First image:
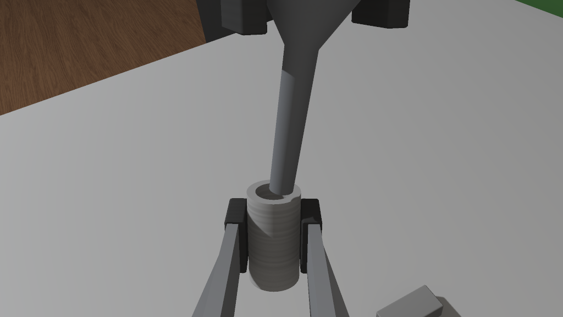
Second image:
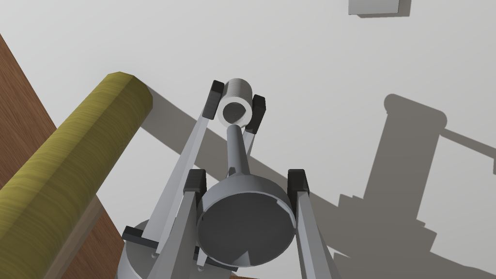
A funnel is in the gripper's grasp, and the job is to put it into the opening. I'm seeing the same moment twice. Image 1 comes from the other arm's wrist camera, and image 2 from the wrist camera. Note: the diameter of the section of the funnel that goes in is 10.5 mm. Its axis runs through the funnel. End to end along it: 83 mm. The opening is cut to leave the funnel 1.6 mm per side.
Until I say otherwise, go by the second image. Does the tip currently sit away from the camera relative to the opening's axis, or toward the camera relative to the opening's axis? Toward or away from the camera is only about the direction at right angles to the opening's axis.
Away
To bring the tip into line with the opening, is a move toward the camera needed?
Yes
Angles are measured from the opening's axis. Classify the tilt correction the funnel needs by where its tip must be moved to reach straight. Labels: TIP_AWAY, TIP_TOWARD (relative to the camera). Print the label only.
TIP_AWAY
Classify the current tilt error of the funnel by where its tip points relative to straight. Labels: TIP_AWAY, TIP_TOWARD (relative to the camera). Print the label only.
TIP_TOWARD
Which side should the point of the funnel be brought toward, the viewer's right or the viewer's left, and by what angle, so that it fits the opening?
The viewer's right, 6°
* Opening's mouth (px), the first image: (273, 191)
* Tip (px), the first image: (281, 189)
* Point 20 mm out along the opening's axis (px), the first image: (273, 140)
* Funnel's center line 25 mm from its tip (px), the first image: (290, 122)
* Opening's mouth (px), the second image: (234, 113)
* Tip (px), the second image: (234, 130)
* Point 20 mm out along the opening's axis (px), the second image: (233, 127)
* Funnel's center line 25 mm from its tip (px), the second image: (236, 153)
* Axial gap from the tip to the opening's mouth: 0.5 cm
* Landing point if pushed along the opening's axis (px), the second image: (234, 127)
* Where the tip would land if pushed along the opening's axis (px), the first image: (281, 202)
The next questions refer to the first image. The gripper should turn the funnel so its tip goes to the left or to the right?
So the tip goes to the right.
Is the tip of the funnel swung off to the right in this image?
No.
